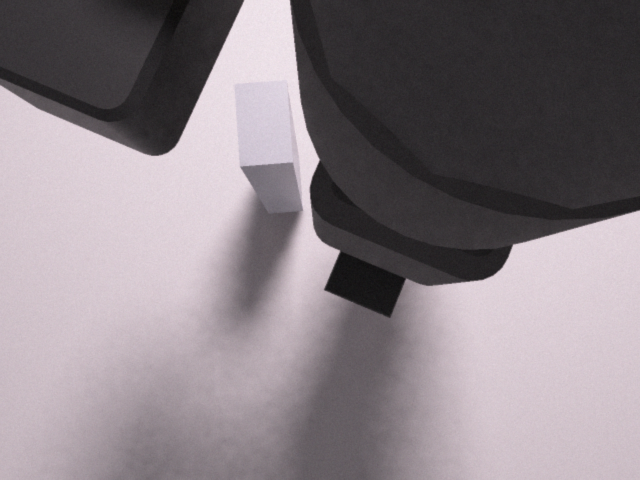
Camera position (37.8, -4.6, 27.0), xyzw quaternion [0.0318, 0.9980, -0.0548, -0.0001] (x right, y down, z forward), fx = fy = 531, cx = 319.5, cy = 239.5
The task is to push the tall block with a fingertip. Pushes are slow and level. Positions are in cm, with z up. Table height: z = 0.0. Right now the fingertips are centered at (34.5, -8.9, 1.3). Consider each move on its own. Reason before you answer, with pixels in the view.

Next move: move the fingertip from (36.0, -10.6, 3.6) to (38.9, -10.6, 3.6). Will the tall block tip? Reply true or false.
Center of mass: (275, 160)
Path: (353, 163) to (289, 167)
The push is 3.6 cm up, and the edge of the base is 0.9 cm past the center of mass.
Tipping takes table friction over about 0.2, and most tables have more.
Answer: true

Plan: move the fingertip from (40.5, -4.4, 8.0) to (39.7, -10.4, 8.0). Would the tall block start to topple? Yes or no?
Center of mass: (275, 160)
Path: (245, 309) to (259, 144)
The push is 8.0 cm up, and the edge of the base is 1.5 cm past the center of mass.
Tipping takes table friction over about 0.2, and most tables have more.
Answer: Yes
